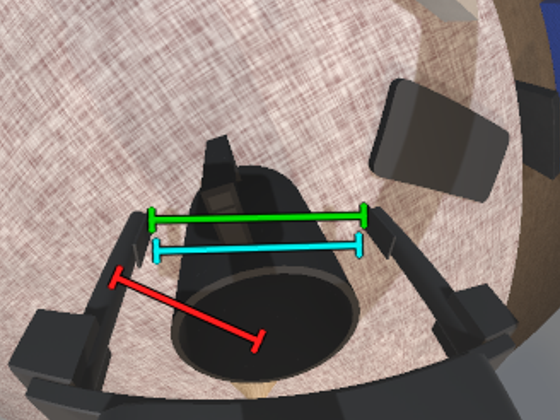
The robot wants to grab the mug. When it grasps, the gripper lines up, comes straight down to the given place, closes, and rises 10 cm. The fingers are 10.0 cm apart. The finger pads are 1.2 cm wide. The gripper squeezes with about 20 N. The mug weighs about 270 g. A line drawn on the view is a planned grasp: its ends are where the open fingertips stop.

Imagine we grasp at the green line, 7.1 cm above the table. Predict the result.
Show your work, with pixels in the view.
Open fingertips: (151, 220) and (363, 215)
Way in: clear.
The fingers overlap it by 3.3 cm from their tips.
Width at the pads: 4.1 cm
Once gripped, the pads press on it head-on.
Weight: about 270 g
Center of mass: (251, 251), 3.5 cm horizontally from the middle of where it's gripped
The pads can hold that.
Answer: It's held firmly, and lifts cleanly.
